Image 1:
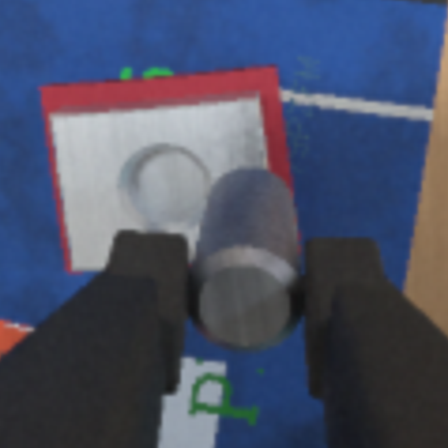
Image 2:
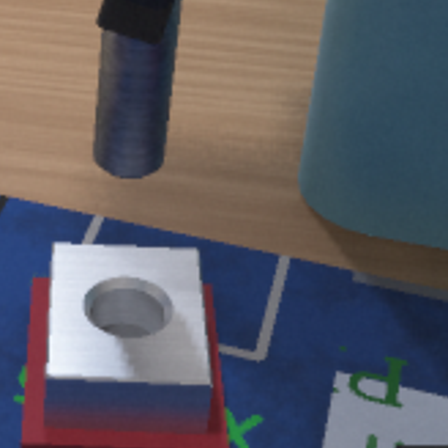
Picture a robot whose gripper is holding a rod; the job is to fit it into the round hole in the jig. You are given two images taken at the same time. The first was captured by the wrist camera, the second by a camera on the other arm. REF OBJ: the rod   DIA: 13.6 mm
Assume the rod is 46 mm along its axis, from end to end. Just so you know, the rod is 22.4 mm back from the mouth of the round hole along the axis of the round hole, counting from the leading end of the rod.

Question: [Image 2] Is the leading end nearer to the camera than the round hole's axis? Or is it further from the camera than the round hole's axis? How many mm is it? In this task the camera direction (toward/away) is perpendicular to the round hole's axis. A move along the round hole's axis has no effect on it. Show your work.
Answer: Image 2: leading end at (127, 163), round hole at (127, 306)
Image 1: leading end at (250, 205), round hole at (165, 189)
Let g be the gap along the axis, d the offset away from image 2's camera, and s the offset to the right in image 2
s ≈ -2.0 mm
In image 2 it looks 26.9 mm out along the axis: 0.75 g + 0.66 d = 26.9
In image 1 it looks 13.1 mm across the axis (right is positive): 0.91 d + 0.41 s = 13.1
Solving: g = 22.4 mm, d = 15.3 mm
=> 15.3 mm further
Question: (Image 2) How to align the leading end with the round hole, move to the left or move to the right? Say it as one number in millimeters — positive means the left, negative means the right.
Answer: -2.0
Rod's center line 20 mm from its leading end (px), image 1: (248, 241)
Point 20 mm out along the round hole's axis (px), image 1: (154, 217)
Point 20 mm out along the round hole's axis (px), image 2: (134, 223)
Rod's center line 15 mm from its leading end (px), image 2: (134, 97)
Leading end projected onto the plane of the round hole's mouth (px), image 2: (121, 254)
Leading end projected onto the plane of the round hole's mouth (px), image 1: (251, 175)
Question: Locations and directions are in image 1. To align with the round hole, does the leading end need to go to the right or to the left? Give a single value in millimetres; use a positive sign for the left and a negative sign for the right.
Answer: 15.2
